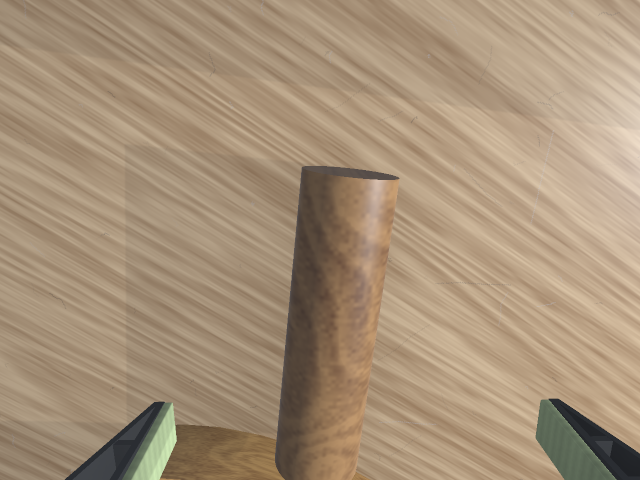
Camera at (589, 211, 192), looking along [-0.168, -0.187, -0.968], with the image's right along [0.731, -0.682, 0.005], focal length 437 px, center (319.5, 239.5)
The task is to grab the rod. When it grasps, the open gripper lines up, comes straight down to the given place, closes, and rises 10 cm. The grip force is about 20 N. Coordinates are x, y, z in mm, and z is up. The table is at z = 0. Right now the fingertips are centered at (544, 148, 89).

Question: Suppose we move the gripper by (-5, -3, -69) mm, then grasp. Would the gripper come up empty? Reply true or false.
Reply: false

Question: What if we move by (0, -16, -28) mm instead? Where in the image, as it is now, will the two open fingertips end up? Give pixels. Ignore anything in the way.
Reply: (237, 396) and (525, 394)

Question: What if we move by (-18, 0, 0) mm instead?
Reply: (130, 460) and (483, 457)
